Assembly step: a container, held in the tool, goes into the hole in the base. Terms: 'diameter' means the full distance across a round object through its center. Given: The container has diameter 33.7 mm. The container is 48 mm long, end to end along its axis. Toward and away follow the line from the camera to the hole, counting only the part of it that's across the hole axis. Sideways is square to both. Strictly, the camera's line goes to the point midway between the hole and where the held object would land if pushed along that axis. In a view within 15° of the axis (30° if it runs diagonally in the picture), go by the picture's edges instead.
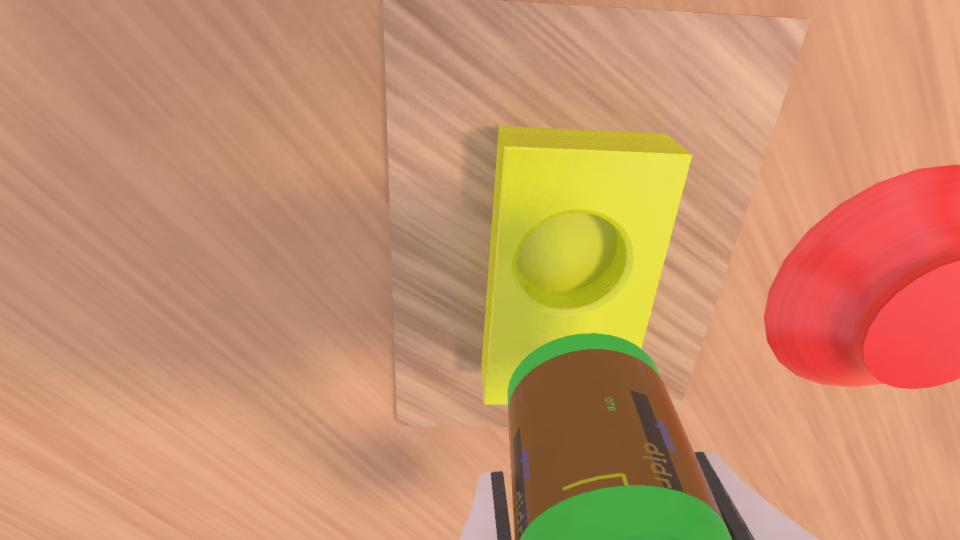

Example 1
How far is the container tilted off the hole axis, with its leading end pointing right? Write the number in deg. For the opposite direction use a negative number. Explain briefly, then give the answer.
Leading end at (581, 388)
30 mm back along its center line: (609, 507)
If it were straight, that would be at (617, 507)
The difference has a component of 6.9 px left
At about 5.76 px/mm, that's 6.9 / 5.76 = 1.2 mm
Its rear end leans asin(1.2 / 30) = 2° that way, so its leading end points right
Answer: +2

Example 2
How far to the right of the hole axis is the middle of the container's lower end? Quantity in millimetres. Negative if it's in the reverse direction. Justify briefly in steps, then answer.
Leading end at (581, 388), hole at (572, 265)
Gap along the axis ≈ 54.7 mm
Pushed straight in, it lands at (546, 267)
Its miss has a component of 25.6 px left
Scale that way ≈ 3.2 px/mm
Offset = 25.6 / 3.2 = 8.0 mm
Answer: -8.0

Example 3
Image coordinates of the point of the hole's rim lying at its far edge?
(586, 308)

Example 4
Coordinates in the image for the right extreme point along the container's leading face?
(647, 370)

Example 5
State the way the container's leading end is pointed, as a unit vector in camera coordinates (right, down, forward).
[0.01, -0.50, 0.87]

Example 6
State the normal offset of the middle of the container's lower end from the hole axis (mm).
8.4
